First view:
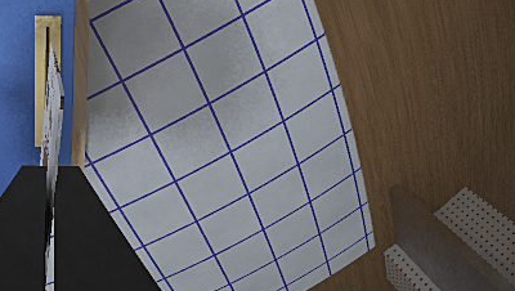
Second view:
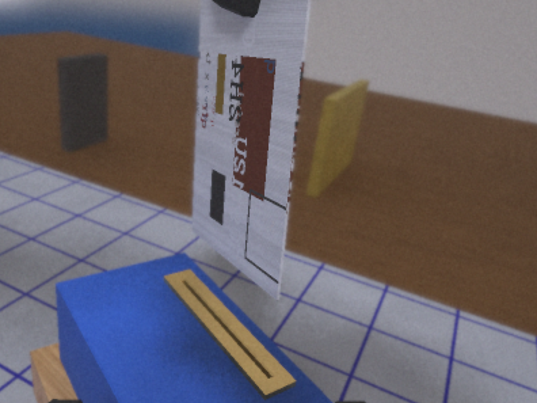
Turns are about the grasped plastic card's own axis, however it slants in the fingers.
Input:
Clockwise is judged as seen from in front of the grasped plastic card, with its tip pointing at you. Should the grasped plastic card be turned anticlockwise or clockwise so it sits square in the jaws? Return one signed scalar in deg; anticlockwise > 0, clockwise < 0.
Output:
-4
